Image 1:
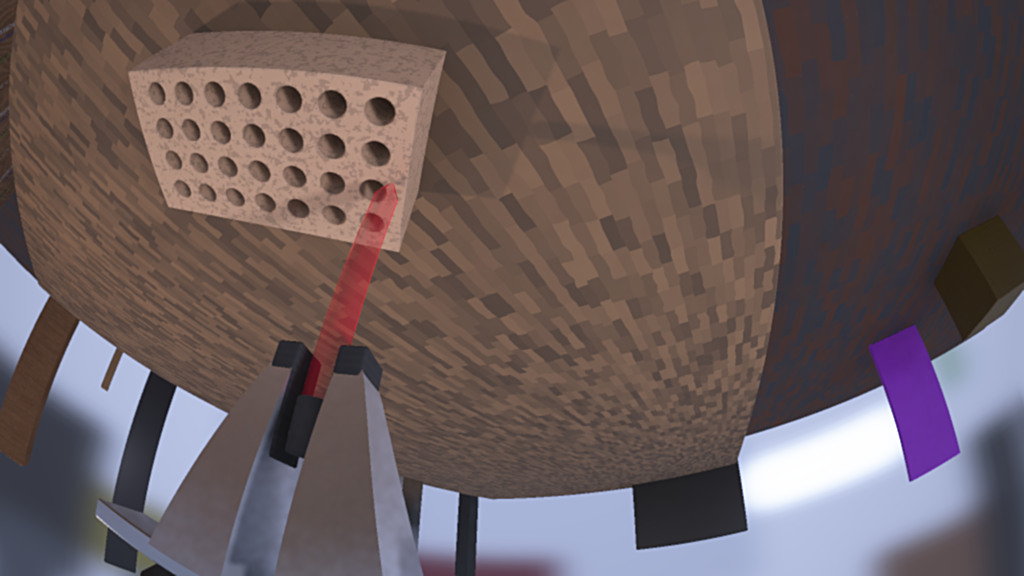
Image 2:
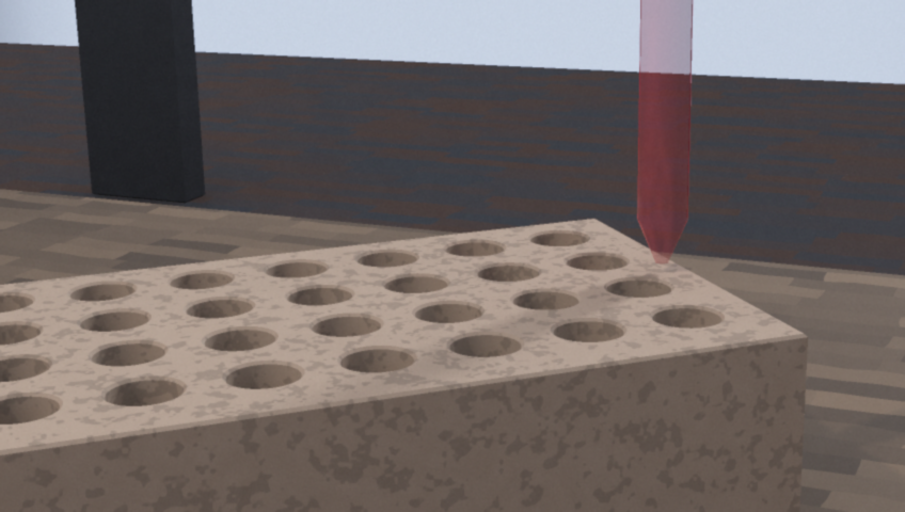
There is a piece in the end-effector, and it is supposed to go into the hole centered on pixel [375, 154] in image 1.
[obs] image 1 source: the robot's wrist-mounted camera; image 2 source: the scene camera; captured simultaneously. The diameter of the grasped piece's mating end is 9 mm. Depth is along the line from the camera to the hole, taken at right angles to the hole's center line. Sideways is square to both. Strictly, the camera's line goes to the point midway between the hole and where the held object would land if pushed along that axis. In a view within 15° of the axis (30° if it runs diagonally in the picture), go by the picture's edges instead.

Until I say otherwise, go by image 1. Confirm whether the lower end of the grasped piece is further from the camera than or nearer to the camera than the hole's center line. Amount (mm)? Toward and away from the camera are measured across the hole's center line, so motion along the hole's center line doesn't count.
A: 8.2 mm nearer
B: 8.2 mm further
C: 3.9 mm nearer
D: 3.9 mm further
B

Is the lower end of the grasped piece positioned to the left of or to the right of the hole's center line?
right

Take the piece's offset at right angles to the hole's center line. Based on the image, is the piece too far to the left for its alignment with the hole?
No

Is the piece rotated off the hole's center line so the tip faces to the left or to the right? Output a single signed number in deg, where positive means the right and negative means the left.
0.0
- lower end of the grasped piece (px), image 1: [391, 184]
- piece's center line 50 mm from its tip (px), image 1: [351, 289]
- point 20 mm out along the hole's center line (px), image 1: [357, 187]
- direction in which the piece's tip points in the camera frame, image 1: [0.02, -0.79, 0.62]
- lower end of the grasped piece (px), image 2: [661, 262]
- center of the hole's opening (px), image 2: [596, 261]
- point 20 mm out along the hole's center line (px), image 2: [597, 155]
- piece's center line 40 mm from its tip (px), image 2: [665, 39]
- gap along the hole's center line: 1.8 mm
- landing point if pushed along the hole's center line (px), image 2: [661, 271]
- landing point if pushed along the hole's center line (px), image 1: [392, 182]
